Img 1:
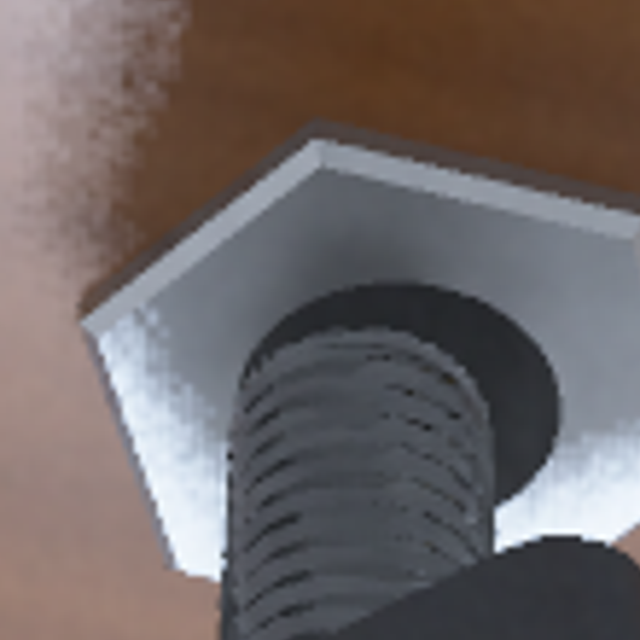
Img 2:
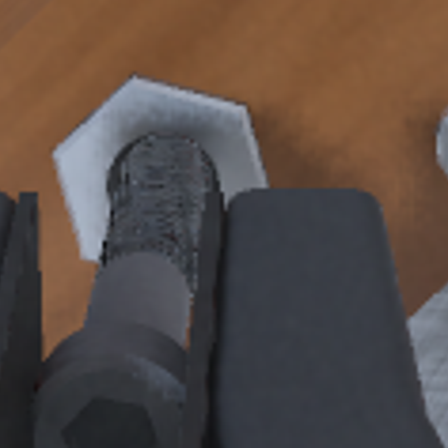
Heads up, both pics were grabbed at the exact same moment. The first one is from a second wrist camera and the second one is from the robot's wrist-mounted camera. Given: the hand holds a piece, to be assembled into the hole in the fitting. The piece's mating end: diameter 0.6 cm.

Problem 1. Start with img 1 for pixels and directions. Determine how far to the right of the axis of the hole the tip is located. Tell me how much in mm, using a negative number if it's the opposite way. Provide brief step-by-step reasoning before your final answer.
Tip at x=361, y=422, hole at x=398, y=410
Gap along the axis ≈ 0.2 mm
Pushed straight in, it lands at x=361, y=417
Its miss has a component of 37.1 px left
Scale that way ≈ 44.34 px/mm
Offset = 37.1 / 44.34 = 0.8 mm
Answer: -0.8
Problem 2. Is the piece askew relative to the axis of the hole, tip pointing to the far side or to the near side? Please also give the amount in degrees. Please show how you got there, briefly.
If it were straight, the piece would be seen about 40° from end-on
It's seen about 40° from end-on
Its tail end leans 40 - 40 = 0°
Answer: 0°
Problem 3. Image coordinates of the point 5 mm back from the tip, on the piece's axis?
x=358, y=573
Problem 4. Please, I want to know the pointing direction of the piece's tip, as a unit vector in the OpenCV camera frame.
[0.10, -0.53, 0.84]
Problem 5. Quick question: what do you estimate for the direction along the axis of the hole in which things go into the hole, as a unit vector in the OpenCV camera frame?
[0.09, -0.52, 0.85]
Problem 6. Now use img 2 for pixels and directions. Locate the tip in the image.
x=166, y=175
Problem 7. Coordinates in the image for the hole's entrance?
x=163, y=186
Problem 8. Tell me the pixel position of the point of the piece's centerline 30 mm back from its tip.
x=119, y=402
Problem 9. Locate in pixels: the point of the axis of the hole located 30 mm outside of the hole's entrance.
x=119, y=421
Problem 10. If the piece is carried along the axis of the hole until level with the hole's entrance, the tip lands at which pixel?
x=166, y=174
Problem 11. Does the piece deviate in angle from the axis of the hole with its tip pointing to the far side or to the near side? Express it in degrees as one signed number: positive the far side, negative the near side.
1
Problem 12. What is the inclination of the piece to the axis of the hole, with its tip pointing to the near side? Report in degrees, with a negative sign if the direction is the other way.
-1
